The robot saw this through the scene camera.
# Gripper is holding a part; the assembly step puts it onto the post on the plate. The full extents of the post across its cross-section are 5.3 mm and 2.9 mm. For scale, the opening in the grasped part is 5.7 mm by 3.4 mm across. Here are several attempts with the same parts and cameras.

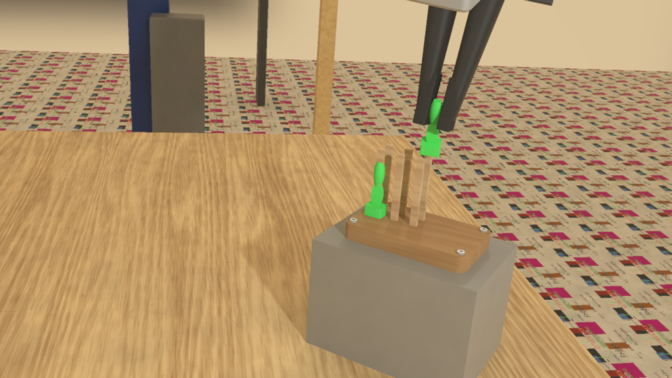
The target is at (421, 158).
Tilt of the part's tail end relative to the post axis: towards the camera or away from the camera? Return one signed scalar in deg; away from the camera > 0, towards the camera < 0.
-19
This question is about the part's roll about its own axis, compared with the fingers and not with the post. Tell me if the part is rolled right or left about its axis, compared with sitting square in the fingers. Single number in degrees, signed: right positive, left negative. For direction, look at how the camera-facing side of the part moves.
12
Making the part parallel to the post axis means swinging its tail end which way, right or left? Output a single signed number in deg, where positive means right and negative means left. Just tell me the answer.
-1
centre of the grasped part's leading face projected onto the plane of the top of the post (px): (428, 160)
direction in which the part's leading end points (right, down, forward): [-0.03, 0.76, 0.65]

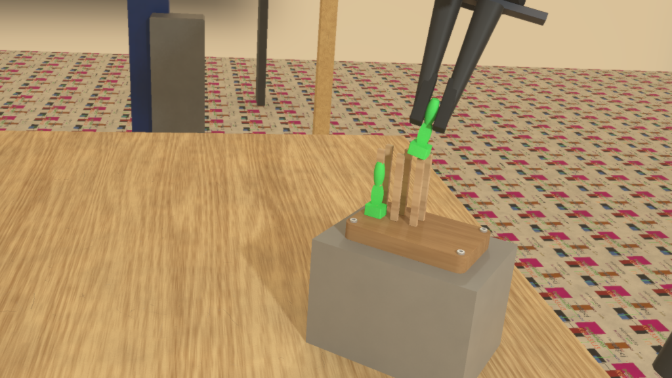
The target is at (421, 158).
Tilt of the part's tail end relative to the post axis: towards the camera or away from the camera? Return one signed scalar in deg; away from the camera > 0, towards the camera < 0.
-4
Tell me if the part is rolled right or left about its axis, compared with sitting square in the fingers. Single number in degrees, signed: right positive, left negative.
-10
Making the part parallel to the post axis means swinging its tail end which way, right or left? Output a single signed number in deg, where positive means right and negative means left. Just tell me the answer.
-10
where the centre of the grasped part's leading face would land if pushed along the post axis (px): (417, 157)
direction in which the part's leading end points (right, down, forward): [-0.23, 0.87, 0.44]
